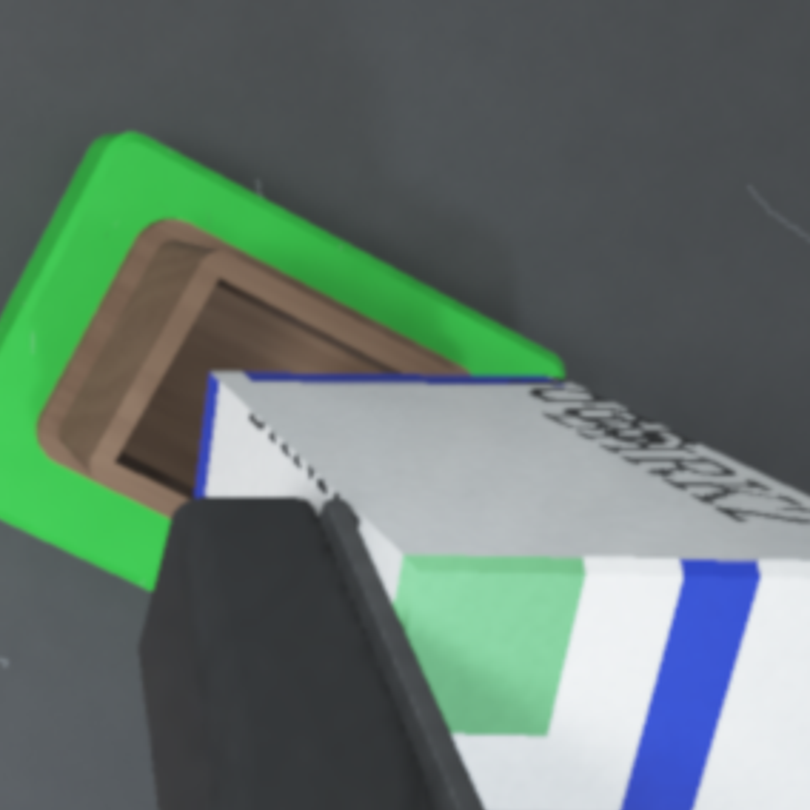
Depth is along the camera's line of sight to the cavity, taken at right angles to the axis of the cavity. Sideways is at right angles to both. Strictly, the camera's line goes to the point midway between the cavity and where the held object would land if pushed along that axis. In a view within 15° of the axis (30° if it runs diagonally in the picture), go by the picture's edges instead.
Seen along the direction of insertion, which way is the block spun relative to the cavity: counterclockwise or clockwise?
It's spun counterclockwise.
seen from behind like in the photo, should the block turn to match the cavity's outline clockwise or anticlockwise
clockwise
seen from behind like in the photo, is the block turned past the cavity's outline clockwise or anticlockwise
anticlockwise
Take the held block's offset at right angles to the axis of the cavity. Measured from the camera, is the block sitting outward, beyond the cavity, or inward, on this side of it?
Outward
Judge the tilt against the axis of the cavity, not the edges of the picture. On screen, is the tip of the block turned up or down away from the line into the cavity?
up
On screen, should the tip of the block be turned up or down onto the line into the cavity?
down
